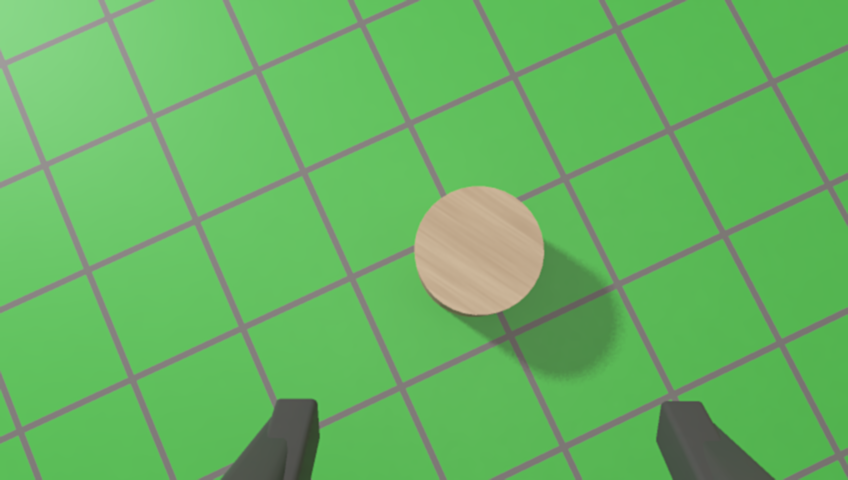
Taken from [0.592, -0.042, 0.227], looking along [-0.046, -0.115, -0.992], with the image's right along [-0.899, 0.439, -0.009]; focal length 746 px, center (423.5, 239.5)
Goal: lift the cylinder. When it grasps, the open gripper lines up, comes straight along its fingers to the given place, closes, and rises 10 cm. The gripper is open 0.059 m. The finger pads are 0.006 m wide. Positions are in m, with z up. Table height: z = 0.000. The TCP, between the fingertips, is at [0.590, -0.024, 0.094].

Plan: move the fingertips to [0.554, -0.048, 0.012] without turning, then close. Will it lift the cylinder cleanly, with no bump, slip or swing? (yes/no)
no

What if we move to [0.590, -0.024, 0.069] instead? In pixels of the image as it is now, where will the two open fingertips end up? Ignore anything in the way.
[337, 405] and [621, 407]

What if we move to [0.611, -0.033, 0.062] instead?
[235, 406] and [506, 408]
